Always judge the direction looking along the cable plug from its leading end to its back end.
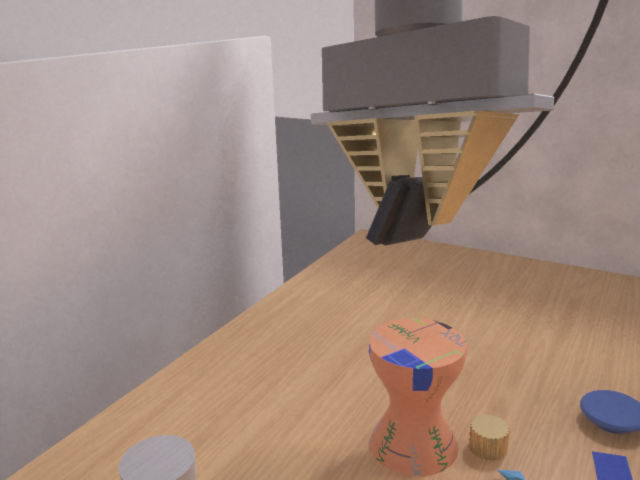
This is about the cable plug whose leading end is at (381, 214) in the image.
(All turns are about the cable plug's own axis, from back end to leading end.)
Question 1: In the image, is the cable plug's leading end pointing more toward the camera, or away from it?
Toward
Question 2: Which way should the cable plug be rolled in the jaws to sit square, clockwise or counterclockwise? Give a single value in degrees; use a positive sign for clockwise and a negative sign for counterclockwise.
-27.8
